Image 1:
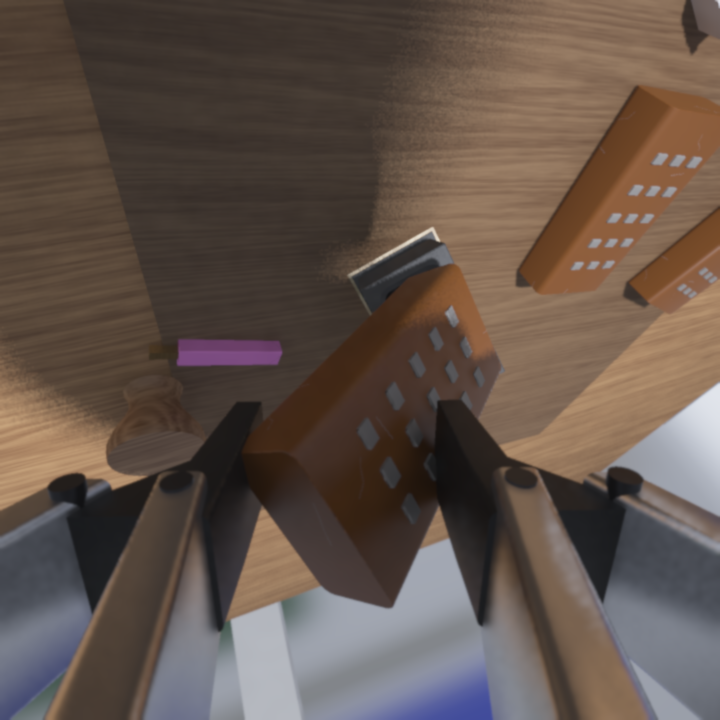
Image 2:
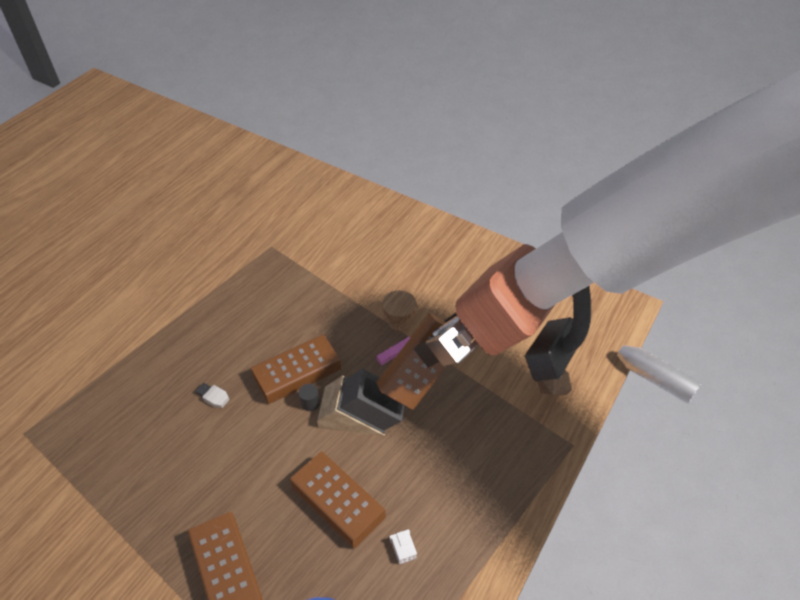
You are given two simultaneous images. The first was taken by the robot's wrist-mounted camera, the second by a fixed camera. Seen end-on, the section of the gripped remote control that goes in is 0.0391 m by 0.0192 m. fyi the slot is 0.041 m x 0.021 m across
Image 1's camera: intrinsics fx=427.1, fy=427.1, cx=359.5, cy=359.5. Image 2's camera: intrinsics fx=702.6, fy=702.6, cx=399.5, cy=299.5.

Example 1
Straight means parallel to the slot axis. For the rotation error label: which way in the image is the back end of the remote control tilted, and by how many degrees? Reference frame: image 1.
Left, 30°

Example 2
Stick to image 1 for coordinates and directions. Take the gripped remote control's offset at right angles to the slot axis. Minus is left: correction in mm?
-2.7 mm

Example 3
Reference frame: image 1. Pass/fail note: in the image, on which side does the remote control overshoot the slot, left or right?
Right

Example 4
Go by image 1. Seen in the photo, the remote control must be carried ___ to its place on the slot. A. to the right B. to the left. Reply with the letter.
B

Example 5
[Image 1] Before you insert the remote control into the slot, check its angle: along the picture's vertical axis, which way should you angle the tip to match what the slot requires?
Down

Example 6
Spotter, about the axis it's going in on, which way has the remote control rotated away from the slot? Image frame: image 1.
Clockwise

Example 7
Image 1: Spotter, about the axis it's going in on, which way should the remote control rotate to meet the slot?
Counterclockwise

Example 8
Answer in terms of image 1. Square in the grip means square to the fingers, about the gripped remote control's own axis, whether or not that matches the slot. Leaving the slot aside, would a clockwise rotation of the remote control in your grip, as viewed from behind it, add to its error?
No

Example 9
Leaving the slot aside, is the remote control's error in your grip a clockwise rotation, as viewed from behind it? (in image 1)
No

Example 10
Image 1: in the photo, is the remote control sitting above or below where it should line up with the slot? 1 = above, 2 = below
1
